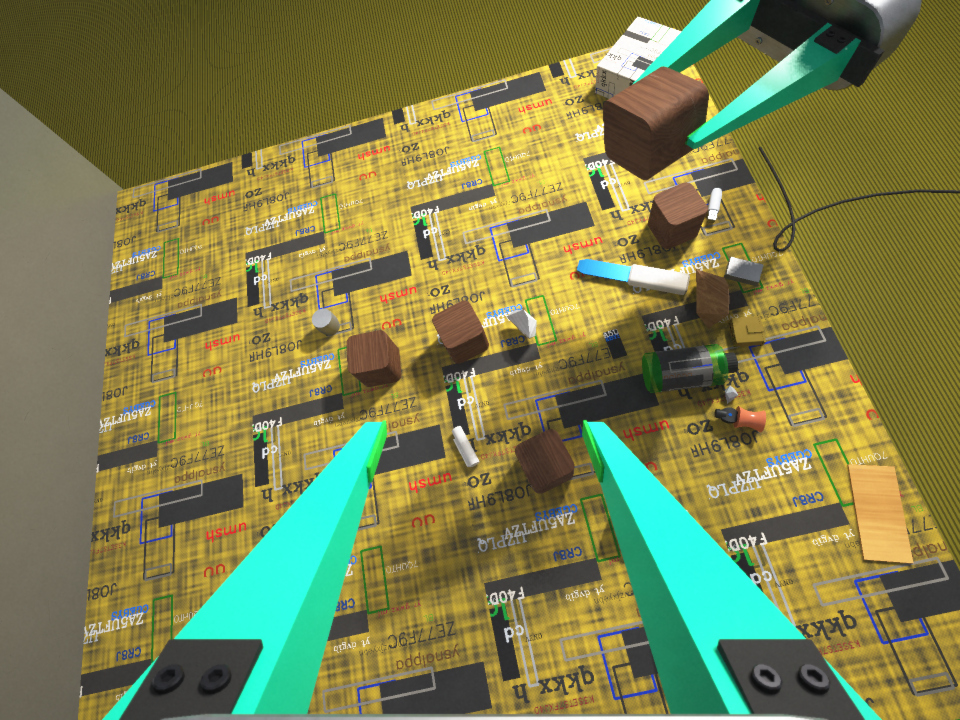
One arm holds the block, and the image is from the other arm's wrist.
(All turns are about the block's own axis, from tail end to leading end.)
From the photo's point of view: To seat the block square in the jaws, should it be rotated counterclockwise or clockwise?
clockwise

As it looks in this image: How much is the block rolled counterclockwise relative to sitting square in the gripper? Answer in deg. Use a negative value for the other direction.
12.8

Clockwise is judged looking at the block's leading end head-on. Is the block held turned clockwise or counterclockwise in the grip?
counterclockwise
